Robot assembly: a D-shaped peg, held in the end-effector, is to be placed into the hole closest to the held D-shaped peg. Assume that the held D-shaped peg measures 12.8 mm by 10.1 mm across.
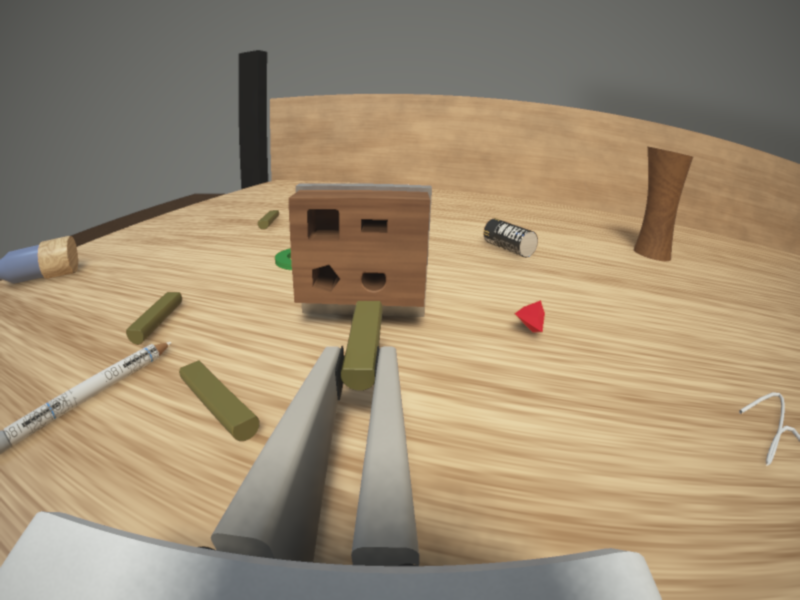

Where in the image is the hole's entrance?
(373,279)

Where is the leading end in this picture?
(369,307)

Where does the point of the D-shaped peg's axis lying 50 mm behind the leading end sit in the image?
(359,369)

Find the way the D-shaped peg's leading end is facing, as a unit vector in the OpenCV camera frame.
[0.00, -0.46, 0.89]

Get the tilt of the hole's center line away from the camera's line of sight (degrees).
22°

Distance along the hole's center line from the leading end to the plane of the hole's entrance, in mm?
28.4 mm

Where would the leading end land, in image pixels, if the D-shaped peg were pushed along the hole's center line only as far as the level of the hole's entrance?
(373,285)

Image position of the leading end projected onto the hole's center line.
(369,302)

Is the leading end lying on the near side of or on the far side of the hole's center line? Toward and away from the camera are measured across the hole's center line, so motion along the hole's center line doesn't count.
far side

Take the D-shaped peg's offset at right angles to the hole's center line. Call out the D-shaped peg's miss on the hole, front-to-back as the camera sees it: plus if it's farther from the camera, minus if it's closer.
+3.0 mm

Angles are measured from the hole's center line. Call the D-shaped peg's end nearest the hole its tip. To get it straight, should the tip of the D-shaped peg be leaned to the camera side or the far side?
Lean it 2° to the far side.

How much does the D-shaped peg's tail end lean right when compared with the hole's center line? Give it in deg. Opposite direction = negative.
0
